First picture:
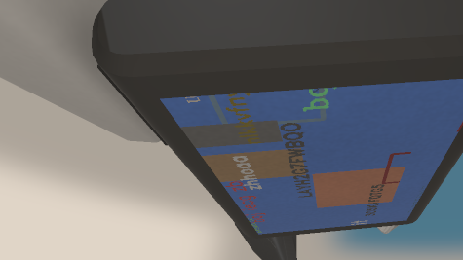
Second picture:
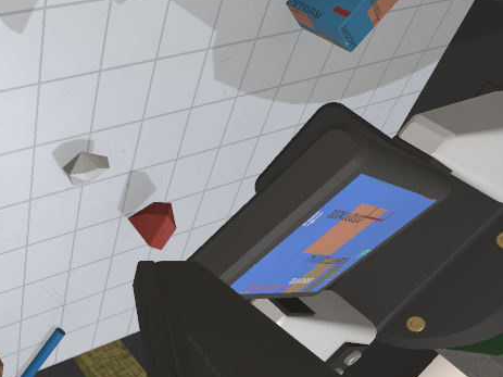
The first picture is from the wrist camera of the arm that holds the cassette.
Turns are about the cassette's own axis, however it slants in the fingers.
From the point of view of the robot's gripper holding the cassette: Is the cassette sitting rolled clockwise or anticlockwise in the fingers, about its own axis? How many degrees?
anticlockwise, 10 deg
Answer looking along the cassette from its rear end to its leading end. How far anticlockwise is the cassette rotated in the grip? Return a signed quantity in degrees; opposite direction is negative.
10
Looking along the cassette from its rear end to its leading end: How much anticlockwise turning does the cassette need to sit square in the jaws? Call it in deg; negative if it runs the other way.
-10
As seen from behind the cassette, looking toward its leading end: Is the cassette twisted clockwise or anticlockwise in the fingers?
anticlockwise
